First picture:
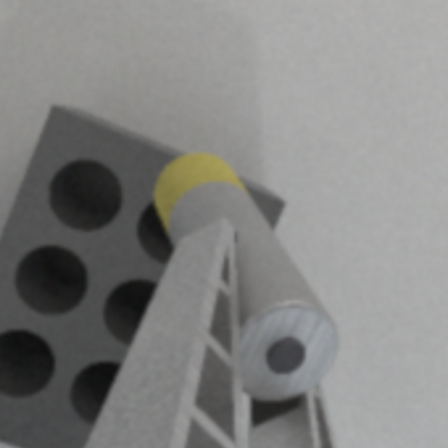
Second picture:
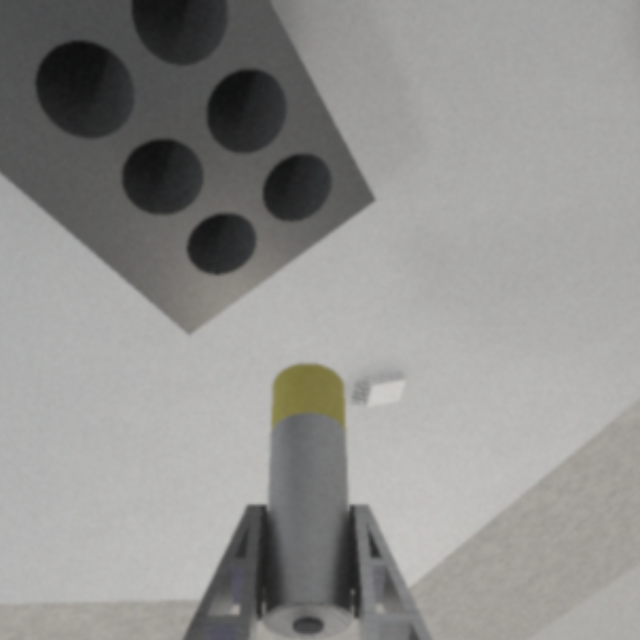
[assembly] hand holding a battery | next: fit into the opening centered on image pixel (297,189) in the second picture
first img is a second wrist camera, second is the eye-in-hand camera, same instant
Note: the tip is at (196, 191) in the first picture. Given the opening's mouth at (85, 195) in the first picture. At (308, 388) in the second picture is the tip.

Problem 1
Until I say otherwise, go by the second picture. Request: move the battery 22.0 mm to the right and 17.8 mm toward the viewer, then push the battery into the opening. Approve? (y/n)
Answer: No. Swing the battery's back end 19° to the right and 11° away from the viewer, pivoting on its tip. Then make that move, and slide it straight in.
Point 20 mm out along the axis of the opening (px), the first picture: (77, 202)
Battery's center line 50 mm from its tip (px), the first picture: (258, 305)
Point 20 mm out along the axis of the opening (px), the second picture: (326, 237)
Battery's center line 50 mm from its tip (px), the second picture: (308, 558)
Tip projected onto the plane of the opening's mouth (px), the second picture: (253, 277)
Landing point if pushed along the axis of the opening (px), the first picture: (192, 178)
